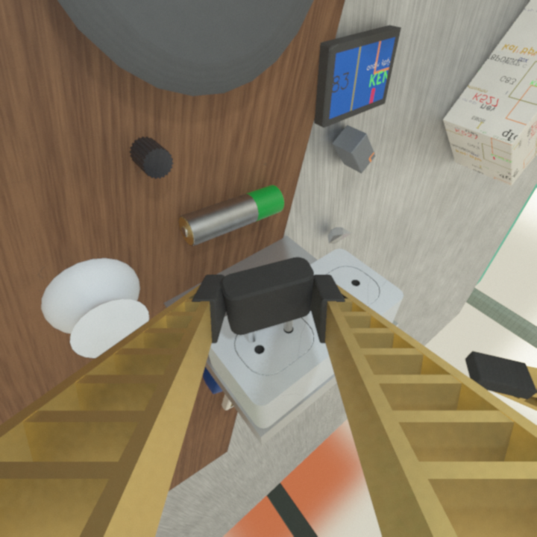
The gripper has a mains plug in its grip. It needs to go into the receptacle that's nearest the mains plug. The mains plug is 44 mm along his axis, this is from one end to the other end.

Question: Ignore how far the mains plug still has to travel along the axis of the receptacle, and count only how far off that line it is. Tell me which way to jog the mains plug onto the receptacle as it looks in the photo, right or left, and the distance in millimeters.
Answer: Right, 2 millimeters
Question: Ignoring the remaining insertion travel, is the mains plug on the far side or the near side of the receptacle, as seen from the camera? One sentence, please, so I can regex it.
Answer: It is on the far side.
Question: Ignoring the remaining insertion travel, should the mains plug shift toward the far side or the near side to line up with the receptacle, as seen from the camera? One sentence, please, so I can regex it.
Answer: It should shift toward the near side.
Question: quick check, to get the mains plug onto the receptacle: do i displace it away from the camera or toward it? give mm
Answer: toward the camera, 2 mm
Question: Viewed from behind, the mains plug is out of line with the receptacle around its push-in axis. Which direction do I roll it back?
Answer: Counterclockwise
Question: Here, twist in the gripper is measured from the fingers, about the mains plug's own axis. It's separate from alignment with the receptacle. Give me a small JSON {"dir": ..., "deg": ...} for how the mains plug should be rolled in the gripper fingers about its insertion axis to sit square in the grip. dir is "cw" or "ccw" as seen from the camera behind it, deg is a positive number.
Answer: {"dir": "cw", "deg": 18.1}
